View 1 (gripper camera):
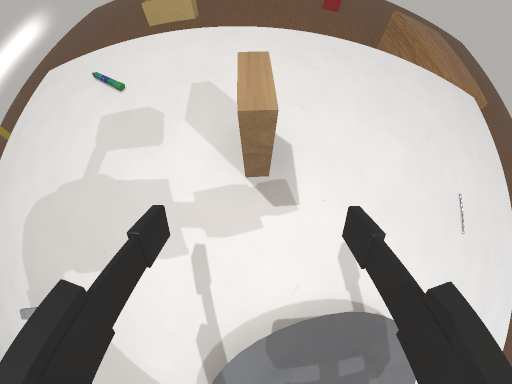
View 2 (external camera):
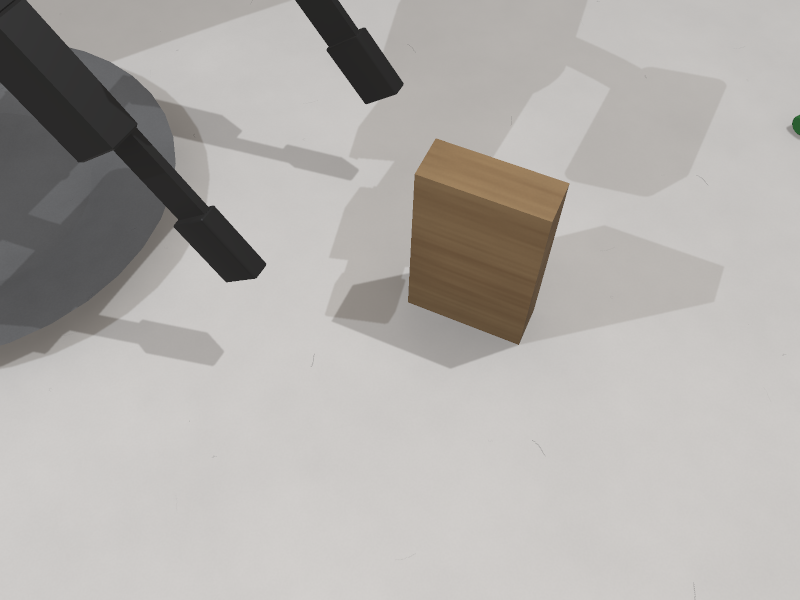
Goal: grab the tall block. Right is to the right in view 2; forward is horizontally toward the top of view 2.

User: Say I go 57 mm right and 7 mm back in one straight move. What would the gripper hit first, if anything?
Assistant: Nothing
